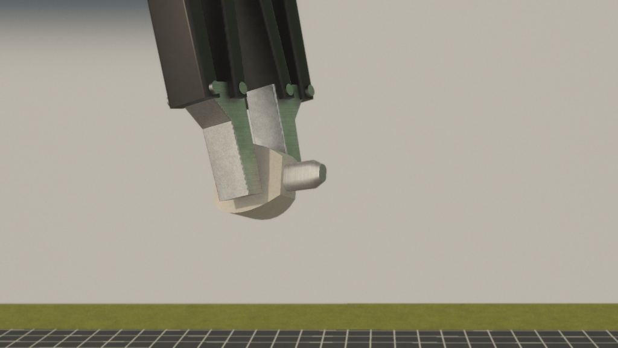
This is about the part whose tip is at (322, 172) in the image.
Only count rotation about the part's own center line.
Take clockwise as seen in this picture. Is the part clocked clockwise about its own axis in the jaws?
Yes
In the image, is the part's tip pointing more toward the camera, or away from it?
Toward
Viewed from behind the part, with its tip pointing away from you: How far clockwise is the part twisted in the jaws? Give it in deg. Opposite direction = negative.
-16
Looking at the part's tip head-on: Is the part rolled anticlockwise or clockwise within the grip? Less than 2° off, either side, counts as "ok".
Clockwise
